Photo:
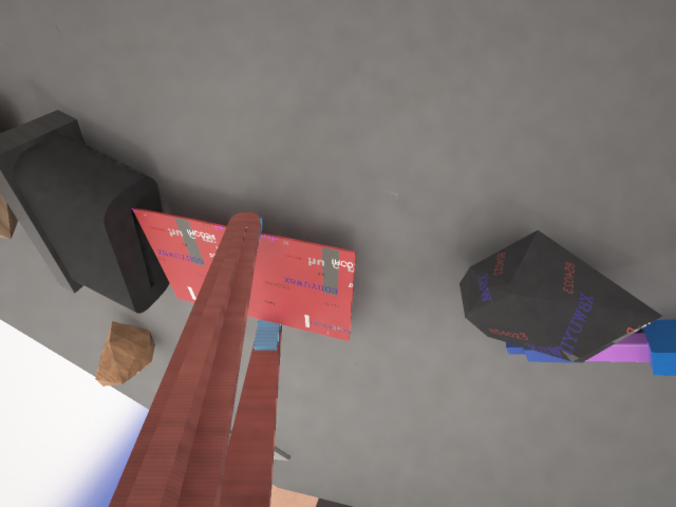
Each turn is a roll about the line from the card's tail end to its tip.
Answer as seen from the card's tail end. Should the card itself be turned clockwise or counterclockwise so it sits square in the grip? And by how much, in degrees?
4° counterclockwise
